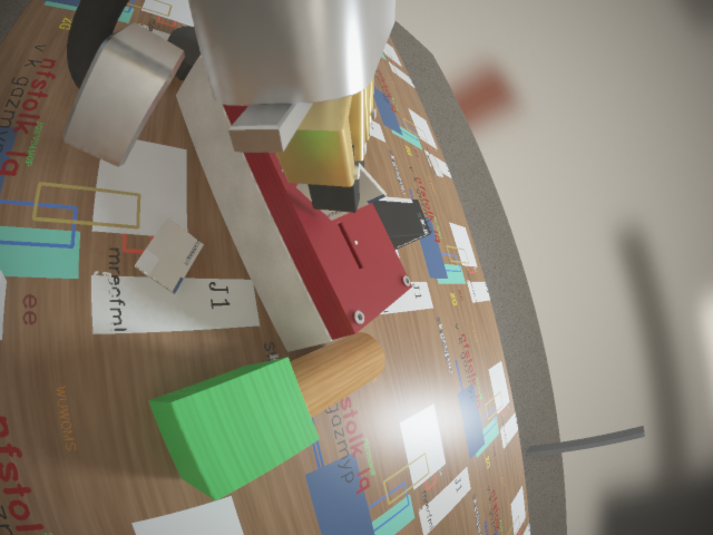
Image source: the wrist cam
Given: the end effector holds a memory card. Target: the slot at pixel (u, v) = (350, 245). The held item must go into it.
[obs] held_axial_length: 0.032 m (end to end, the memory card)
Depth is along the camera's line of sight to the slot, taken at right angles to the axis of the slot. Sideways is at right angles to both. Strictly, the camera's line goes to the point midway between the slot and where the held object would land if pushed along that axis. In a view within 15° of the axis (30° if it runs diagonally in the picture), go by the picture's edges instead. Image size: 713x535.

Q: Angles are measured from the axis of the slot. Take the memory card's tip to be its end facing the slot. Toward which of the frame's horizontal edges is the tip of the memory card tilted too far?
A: Toward the top edge

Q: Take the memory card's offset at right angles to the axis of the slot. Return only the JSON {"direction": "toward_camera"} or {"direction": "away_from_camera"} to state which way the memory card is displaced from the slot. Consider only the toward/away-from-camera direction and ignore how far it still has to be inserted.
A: {"direction": "toward_camera"}

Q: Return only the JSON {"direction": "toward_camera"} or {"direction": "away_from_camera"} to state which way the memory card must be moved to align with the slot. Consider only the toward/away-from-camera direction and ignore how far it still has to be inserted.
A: {"direction": "away_from_camera"}

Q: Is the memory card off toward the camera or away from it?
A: toward

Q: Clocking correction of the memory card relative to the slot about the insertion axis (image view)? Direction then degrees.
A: CW 37.4 deg

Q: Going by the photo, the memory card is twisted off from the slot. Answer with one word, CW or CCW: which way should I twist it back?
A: CW

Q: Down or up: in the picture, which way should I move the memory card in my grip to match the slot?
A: down

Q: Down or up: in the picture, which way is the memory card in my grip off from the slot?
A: up

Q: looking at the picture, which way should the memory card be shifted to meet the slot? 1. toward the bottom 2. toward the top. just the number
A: 1
